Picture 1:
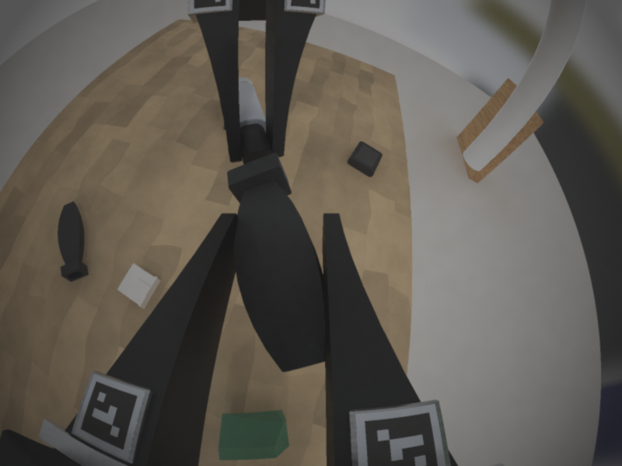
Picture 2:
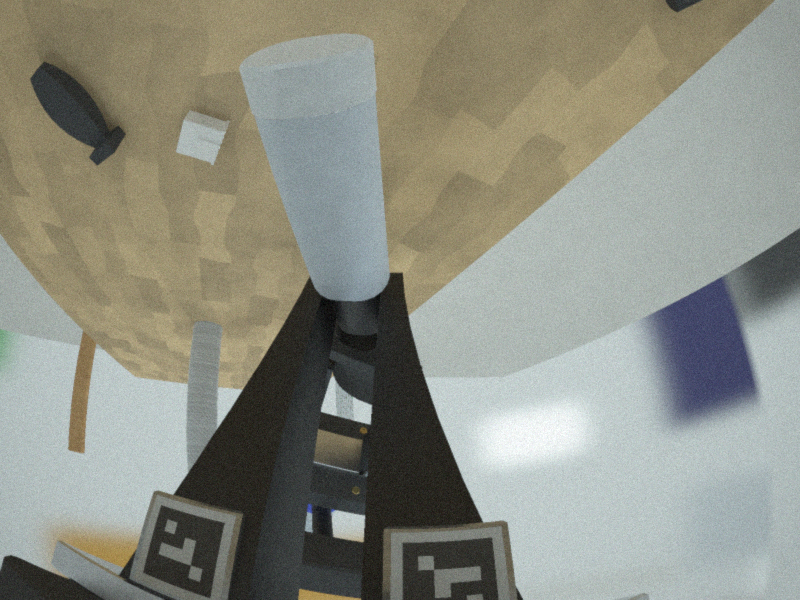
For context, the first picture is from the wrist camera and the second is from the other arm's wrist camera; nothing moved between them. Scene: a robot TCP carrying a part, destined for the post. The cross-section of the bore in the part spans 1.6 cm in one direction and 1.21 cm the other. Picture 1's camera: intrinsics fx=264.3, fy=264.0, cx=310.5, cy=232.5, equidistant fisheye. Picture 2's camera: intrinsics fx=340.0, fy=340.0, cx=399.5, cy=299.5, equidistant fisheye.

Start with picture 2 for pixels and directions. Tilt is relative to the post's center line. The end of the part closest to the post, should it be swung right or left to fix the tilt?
It should be swung left.
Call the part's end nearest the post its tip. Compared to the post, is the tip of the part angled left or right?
Right.
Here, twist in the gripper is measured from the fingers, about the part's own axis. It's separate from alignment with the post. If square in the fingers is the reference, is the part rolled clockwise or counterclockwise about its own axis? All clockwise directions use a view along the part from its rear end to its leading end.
counterclockwise
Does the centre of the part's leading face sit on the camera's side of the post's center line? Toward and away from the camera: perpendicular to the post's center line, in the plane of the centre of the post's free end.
no
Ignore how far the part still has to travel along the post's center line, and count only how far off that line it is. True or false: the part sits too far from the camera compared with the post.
True
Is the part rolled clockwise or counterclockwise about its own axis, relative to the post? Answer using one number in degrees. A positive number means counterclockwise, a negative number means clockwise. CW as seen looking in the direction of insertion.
17
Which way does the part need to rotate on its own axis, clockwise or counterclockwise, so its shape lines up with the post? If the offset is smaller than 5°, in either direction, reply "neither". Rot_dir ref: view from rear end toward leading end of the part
clockwise
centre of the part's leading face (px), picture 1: (258, 175)
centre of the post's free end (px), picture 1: (258, 159)
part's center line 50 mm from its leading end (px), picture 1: (281, 278)
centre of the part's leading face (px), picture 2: (359, 333)
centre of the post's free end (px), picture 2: (361, 319)
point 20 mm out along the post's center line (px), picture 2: (368, 346)
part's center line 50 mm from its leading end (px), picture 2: (367, 381)
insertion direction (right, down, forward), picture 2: [-0.03, -0.54, -0.84]
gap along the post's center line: 10.1 mm
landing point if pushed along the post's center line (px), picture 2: (355, 318)
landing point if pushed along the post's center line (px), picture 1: (254, 160)
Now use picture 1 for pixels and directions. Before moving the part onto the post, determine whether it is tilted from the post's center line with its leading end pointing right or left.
right
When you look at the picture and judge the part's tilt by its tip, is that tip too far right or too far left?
The tip is too far right.
